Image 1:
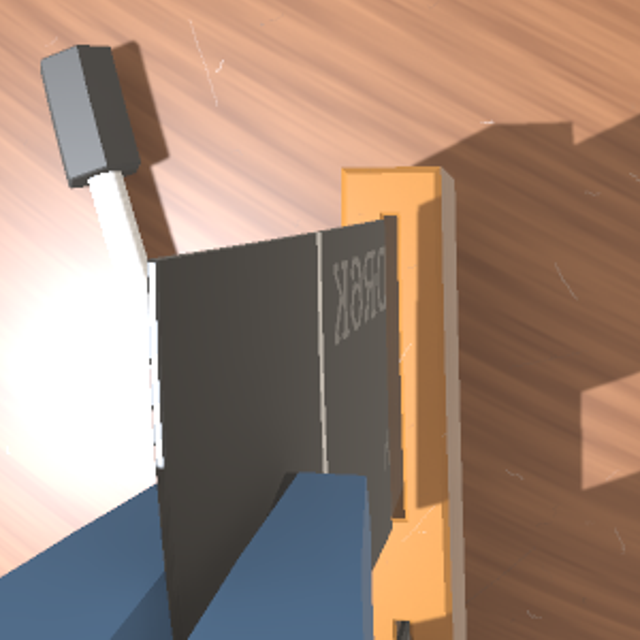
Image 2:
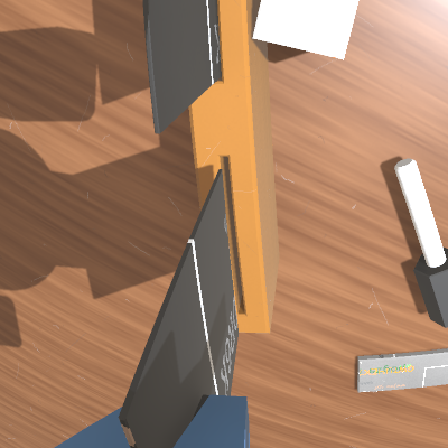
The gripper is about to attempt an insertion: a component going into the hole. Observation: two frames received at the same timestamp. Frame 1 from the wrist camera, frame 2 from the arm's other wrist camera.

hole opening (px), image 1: (393, 371)
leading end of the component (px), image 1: (384, 380)
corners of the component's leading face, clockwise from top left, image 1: (379, 228), (384, 228), (392, 521), (386, 521)
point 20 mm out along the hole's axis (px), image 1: (377, 393)
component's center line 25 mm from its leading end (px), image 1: (352, 418)
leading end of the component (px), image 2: (228, 258)
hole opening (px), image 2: (232, 243)
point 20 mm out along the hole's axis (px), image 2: (221, 280)
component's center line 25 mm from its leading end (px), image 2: (217, 307)
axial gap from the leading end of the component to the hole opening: 9 mm
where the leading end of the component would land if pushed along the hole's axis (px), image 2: (233, 243)
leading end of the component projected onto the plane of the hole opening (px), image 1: (391, 371)

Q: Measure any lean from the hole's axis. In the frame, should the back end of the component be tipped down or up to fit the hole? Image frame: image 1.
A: up

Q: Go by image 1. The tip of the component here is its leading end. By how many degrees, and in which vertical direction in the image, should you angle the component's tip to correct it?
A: 3° down

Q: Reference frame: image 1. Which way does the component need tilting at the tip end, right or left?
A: Left

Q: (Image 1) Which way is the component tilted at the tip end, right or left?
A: Right

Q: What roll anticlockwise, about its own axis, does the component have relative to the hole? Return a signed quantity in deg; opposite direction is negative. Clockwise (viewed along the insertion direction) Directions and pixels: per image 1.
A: 0
